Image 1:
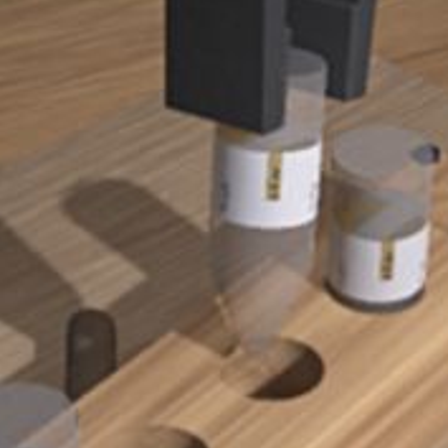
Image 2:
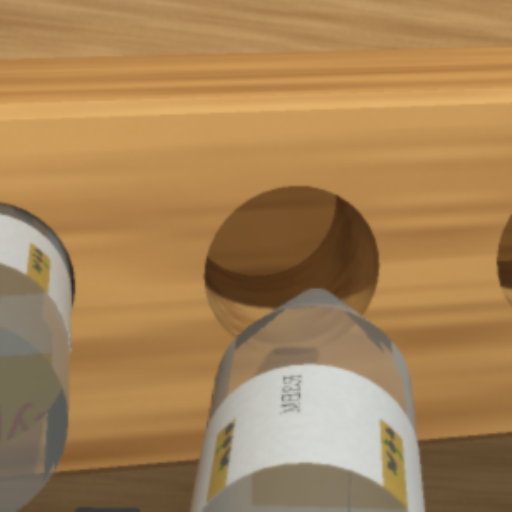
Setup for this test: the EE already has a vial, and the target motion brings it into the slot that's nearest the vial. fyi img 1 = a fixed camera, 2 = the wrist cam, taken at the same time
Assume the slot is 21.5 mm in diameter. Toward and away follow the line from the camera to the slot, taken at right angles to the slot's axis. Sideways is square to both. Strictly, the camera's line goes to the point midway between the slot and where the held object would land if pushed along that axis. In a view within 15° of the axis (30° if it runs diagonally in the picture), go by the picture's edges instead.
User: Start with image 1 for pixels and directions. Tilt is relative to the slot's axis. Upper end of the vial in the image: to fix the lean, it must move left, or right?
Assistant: left
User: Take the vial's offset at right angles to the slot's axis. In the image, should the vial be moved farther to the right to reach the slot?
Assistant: Yes
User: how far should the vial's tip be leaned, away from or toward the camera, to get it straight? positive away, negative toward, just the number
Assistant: +13°
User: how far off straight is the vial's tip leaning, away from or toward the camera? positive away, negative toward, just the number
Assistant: -13°
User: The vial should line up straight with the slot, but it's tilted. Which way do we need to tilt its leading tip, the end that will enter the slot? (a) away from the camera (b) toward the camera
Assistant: a
